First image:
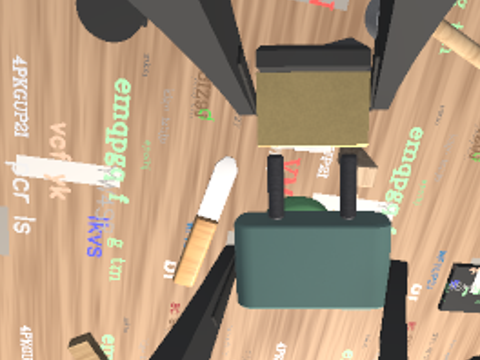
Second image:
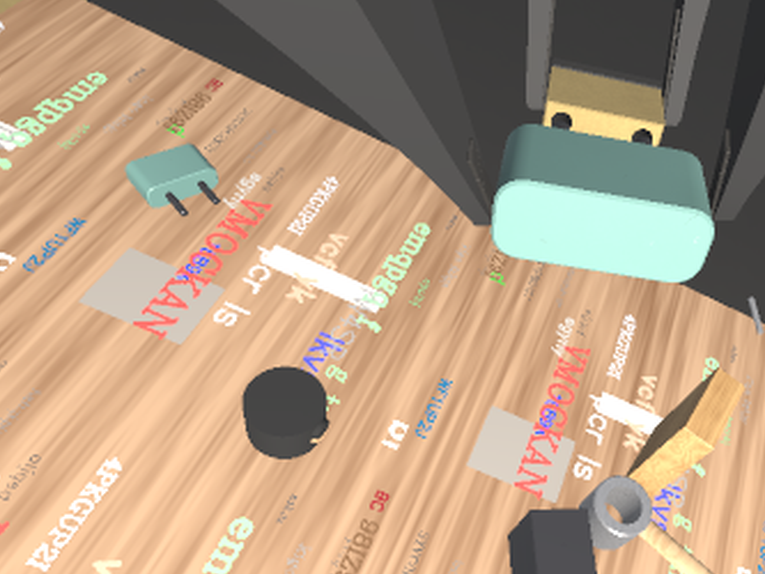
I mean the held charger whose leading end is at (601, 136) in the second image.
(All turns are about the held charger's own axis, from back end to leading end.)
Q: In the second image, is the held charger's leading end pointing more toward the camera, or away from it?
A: away
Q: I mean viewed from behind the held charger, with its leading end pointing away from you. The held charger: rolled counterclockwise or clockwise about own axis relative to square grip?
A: clockwise
